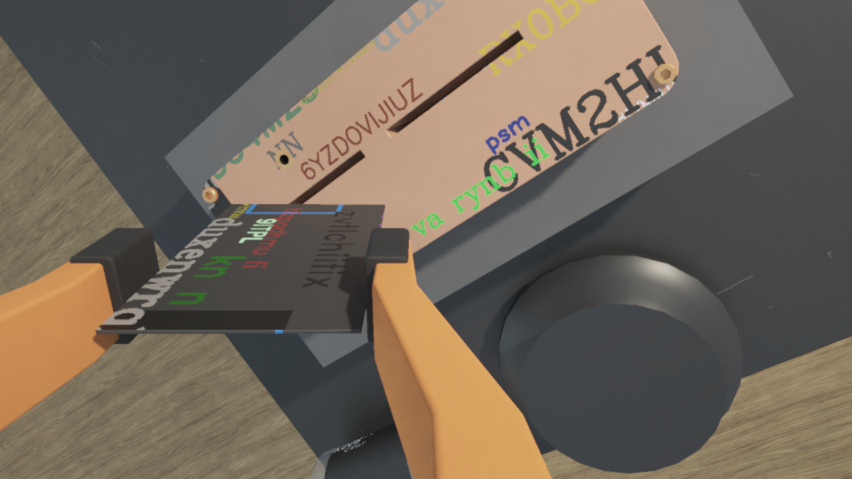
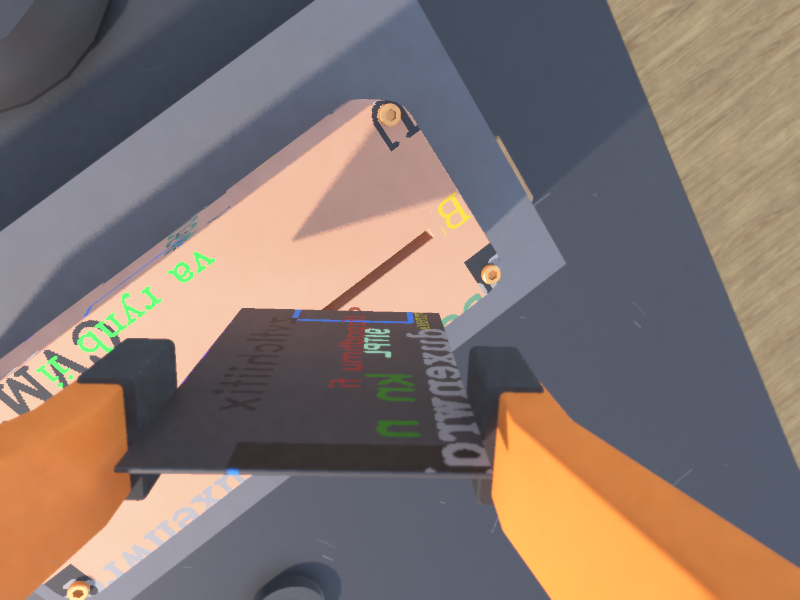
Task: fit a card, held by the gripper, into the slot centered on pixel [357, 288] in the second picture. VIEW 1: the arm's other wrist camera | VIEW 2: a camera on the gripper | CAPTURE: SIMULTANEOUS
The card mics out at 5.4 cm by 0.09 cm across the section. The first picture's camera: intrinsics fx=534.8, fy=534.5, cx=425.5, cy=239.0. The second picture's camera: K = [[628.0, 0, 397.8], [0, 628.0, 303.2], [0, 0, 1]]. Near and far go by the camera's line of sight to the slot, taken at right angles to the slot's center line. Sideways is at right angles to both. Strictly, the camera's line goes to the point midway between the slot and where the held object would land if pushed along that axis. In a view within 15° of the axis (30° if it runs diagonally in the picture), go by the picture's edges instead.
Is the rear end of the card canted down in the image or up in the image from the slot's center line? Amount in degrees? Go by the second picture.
Up, 4 degrees
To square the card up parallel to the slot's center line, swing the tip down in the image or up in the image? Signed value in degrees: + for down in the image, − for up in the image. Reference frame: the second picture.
-4
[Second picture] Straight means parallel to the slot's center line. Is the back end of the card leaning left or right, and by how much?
Left, 15°
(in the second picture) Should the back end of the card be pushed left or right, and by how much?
Right, 15°
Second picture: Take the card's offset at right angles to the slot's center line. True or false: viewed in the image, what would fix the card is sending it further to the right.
True
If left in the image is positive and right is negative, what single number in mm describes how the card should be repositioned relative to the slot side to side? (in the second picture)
-8.9 mm
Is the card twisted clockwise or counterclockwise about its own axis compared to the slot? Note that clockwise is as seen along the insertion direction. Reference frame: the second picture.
Clockwise
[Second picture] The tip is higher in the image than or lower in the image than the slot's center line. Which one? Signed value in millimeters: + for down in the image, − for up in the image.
0.3
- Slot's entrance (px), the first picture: [309, 193]
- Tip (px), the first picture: [308, 205]
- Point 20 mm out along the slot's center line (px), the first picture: [284, 206]
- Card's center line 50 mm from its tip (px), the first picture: [273, 261]
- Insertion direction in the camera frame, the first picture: [0.24, -0.30, 0.92]
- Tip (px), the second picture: [341, 311]
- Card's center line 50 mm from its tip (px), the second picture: [326, 379]
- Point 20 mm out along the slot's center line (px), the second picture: [373, 309]
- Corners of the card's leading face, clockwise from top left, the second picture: [247, 307], [433, 312], [433, 315], [247, 311]
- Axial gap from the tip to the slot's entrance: 18.5 mm
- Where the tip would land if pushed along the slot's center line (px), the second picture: [329, 292]
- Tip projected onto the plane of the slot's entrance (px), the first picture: [330, 193]
